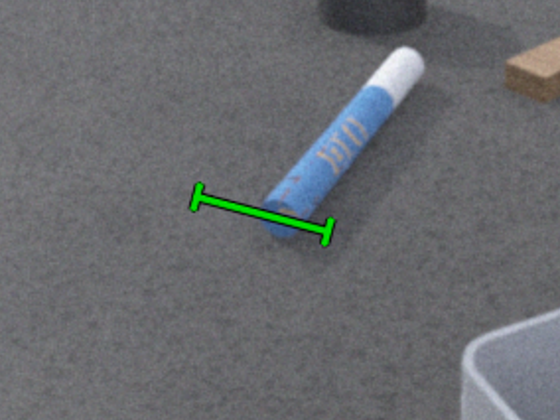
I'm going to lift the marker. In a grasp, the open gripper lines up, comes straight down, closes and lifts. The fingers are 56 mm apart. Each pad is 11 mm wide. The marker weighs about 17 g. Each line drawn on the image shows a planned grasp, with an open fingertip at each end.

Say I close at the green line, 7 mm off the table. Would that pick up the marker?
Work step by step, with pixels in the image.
Open fingertips: [196, 196] and [327, 231]
Way in: clear.
The fingers overlap it by 9 mm from their tips.
Width at the pads: 15 mm
Once gripped, the pads press on it head-on.
Weight: about 17 g
Center of mass: [350, 132], 68 mm horizontally from the middle of where it's gripped
The pads can hold that.
Answer: Yes.
